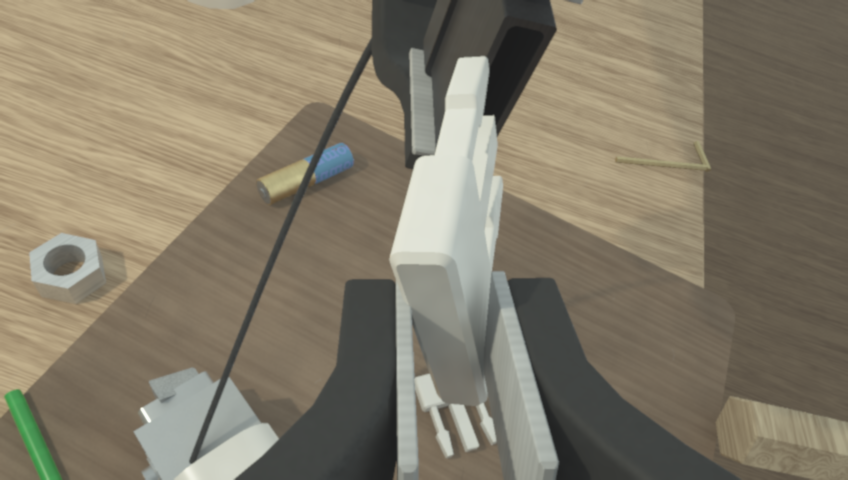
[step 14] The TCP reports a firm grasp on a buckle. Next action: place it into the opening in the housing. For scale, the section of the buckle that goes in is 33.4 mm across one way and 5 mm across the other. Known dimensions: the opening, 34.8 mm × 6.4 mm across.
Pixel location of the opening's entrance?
[489, 105]

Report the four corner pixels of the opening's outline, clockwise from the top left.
[510, 24], [546, 32], [473, 167], [444, 162]

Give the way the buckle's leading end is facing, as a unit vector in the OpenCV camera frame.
[0.17, -0.76, 0.63]

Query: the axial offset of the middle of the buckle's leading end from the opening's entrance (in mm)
4.4 mm

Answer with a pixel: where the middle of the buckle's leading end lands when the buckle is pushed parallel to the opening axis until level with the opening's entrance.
[480, 111]

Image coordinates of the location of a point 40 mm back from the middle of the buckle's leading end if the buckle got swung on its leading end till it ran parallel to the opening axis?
[505, 330]

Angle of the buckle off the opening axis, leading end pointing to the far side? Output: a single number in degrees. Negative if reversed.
8

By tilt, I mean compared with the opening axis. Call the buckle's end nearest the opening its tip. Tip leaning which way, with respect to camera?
Away from the camera.

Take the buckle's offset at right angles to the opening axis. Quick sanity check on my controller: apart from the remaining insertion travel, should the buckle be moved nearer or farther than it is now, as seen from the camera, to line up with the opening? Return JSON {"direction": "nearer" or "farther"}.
{"direction": "nearer"}

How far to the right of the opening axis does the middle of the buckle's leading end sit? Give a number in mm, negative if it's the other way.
-1.8

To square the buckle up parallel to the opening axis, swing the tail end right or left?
right

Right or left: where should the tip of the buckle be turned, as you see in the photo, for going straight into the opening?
left

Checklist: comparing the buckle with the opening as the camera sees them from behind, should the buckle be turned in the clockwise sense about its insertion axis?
Yes

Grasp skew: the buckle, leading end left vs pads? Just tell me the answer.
no

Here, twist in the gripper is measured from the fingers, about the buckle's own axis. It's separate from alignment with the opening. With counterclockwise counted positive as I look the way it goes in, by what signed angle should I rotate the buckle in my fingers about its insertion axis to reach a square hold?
-13°

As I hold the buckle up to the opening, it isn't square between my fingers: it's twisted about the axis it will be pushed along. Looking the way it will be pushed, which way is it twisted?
Counterclockwise
